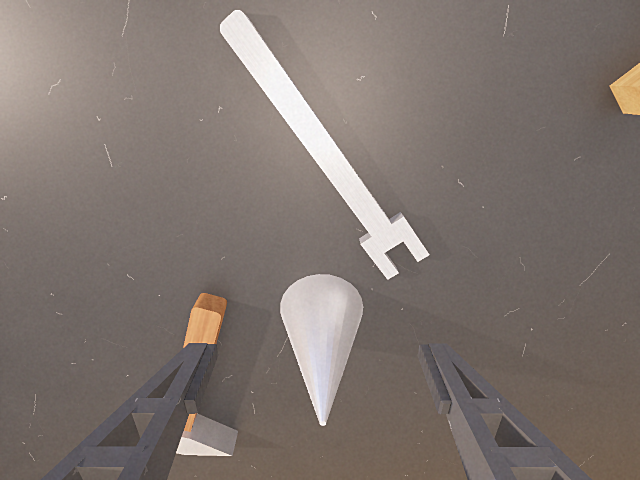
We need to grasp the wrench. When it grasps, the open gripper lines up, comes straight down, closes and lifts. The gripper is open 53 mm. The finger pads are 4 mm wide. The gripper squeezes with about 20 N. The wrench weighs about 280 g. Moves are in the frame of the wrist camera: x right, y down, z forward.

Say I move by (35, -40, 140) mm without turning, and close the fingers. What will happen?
The fingers miss it, and close on air.
